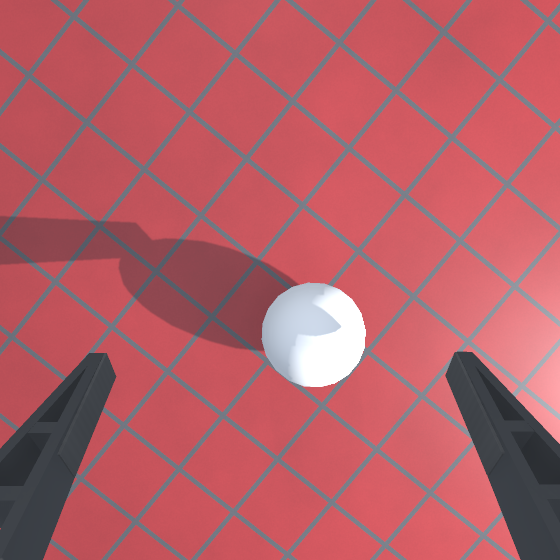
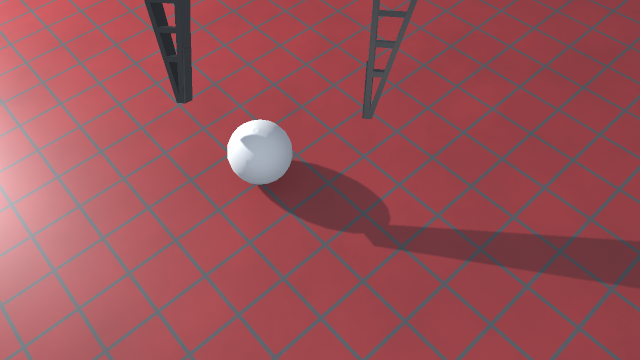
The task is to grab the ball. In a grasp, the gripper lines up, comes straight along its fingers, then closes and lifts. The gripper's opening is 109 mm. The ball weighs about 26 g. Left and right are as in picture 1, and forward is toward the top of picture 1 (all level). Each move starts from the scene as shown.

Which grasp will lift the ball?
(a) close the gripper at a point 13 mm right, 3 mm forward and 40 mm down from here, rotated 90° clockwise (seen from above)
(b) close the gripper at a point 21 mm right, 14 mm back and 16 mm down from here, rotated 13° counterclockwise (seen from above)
(a)

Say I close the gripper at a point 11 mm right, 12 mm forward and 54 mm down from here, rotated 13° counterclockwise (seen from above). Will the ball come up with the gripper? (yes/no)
yes

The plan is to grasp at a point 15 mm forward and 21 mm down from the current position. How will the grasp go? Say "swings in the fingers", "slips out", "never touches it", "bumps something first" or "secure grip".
slips out

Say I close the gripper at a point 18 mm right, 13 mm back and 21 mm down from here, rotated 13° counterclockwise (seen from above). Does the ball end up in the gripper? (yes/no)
no

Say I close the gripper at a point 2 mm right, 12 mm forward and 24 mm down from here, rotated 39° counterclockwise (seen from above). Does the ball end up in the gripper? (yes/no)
no

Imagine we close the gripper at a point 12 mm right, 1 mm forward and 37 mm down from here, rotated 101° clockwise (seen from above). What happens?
It's held firmly, and lifts cleanly.

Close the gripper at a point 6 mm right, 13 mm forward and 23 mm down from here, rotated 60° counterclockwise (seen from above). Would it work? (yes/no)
no

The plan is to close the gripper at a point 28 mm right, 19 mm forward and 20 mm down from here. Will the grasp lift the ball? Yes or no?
No

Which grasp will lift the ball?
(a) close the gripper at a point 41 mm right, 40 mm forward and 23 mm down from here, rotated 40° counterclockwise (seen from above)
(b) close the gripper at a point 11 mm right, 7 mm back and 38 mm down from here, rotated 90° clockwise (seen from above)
(b)
